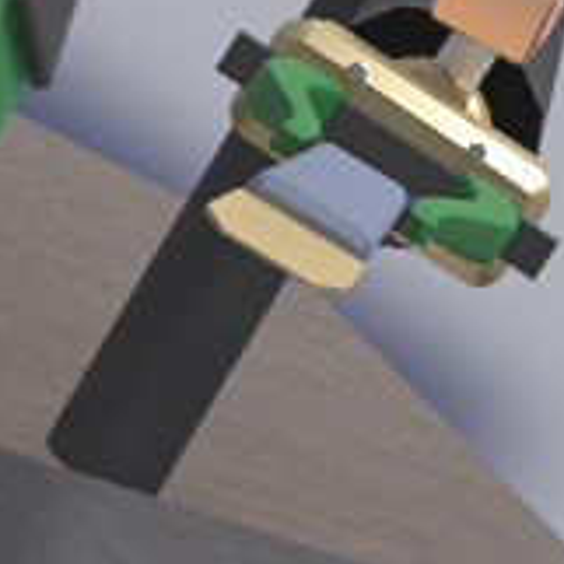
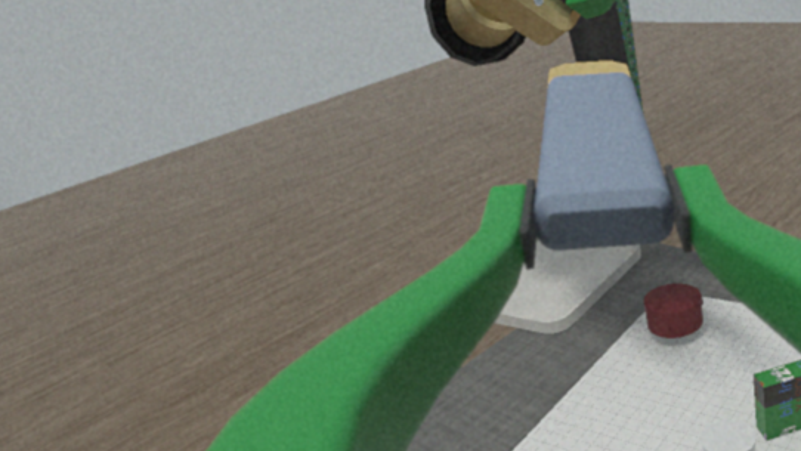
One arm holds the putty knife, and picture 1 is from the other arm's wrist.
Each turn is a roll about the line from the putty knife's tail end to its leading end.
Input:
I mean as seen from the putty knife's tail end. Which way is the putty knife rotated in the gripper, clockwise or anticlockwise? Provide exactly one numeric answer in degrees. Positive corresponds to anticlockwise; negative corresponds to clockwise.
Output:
-2.1
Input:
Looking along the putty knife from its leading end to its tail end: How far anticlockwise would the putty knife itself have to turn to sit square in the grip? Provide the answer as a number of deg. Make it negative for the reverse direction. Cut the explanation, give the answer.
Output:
-2.1
